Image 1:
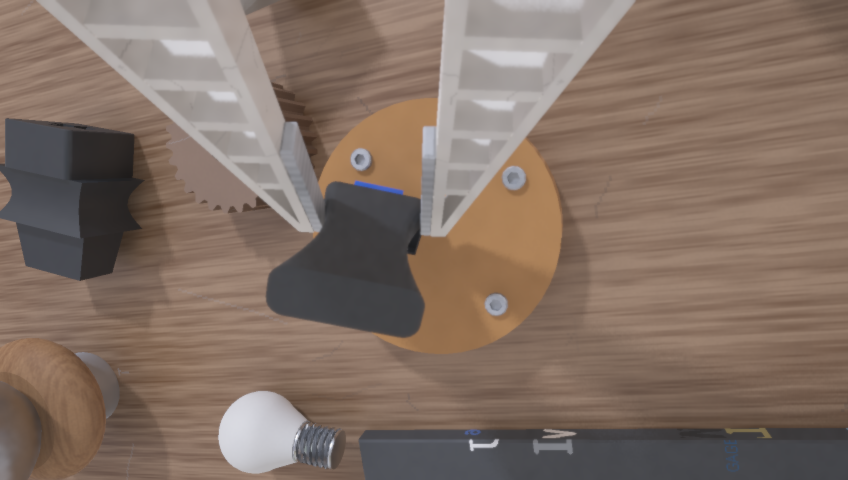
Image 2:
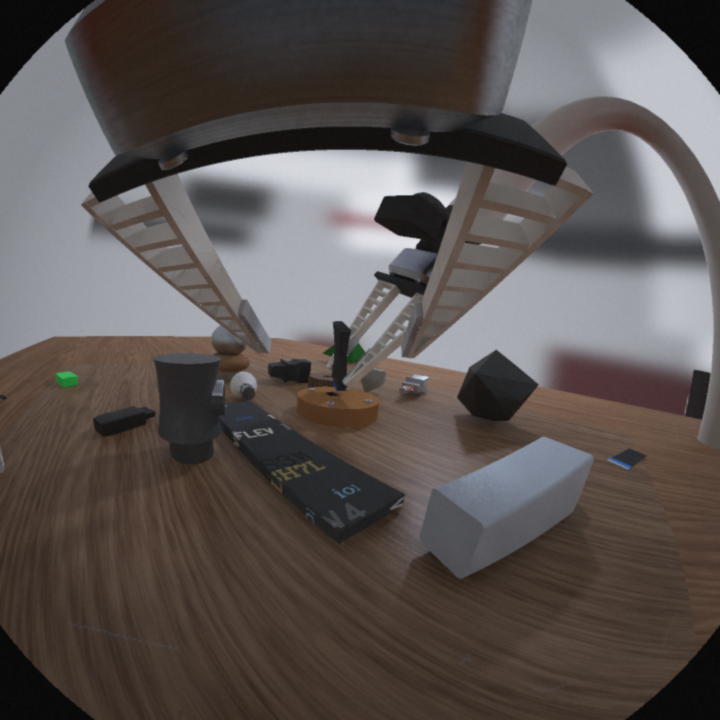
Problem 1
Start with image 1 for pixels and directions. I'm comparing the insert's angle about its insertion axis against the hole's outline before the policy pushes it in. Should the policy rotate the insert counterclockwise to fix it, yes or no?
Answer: Yes.

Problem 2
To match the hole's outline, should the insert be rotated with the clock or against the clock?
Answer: against

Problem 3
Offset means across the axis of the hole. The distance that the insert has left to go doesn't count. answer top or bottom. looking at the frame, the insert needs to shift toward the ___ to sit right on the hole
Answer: bottom

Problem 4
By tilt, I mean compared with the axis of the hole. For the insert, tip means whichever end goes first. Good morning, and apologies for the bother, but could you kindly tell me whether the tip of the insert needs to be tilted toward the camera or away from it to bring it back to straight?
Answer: Toward

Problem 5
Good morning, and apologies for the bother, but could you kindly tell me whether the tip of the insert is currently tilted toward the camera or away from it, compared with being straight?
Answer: Away

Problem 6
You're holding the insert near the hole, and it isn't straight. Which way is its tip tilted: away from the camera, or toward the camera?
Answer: away

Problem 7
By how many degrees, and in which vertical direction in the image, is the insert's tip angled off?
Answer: 17° up

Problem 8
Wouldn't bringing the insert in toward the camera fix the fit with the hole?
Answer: Yes

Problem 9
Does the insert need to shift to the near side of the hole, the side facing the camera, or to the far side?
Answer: near
